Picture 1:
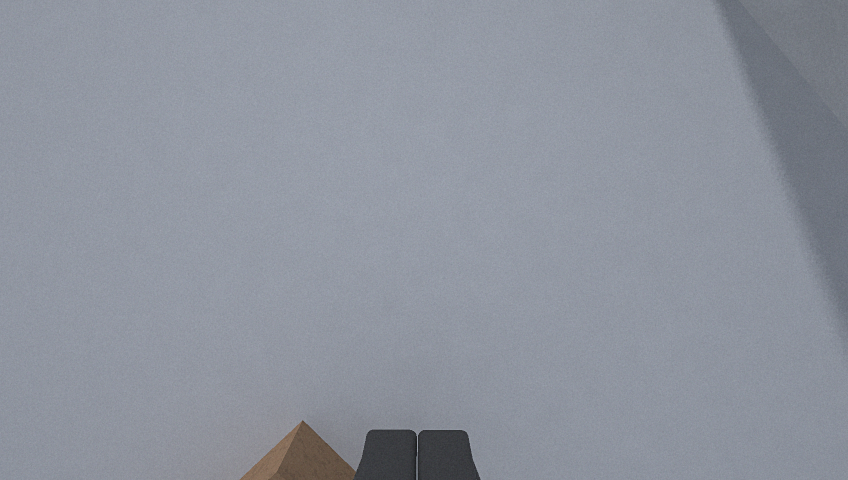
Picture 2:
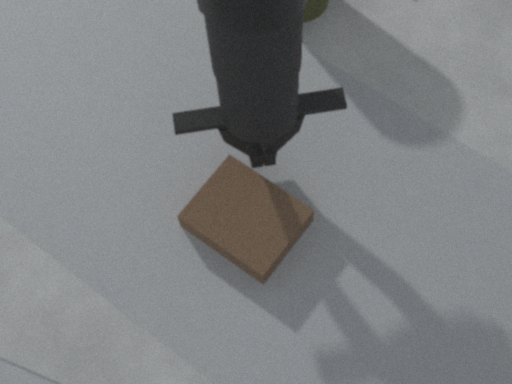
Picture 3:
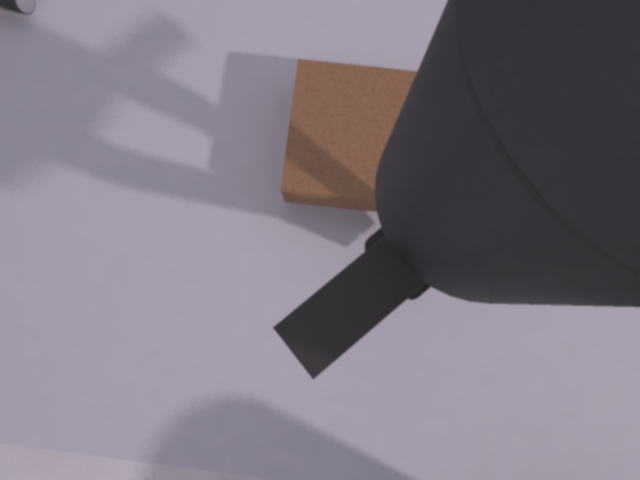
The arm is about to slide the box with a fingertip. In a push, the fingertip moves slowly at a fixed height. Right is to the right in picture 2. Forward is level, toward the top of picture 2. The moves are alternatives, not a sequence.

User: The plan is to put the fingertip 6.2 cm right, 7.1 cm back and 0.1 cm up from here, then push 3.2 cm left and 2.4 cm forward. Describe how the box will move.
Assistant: It slides, and turns counterclockwise by about 15° (seen from above).

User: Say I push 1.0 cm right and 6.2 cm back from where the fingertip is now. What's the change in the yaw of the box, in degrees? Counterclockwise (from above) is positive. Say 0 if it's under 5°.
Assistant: -23

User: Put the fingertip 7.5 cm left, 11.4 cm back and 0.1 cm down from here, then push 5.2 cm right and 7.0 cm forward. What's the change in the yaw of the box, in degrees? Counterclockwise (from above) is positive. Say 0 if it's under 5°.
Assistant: -31

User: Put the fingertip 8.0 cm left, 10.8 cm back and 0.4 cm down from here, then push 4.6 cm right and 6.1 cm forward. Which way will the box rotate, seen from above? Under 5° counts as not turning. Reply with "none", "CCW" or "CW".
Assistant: CW

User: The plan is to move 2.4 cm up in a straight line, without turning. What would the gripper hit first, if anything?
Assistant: Nothing

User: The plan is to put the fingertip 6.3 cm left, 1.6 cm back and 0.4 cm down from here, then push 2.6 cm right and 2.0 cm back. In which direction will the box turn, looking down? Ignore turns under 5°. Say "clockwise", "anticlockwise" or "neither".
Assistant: neither

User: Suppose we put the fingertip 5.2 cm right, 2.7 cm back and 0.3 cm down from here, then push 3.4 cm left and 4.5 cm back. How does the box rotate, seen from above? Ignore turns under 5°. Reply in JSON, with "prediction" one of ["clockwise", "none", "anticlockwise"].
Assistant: {"prediction": "clockwise"}

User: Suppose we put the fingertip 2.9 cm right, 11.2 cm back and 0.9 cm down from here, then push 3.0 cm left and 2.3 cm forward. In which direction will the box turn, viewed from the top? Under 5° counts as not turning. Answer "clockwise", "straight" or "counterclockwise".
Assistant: clockwise

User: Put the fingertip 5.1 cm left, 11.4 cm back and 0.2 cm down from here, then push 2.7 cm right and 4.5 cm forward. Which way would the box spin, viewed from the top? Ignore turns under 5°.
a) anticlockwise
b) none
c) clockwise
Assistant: b
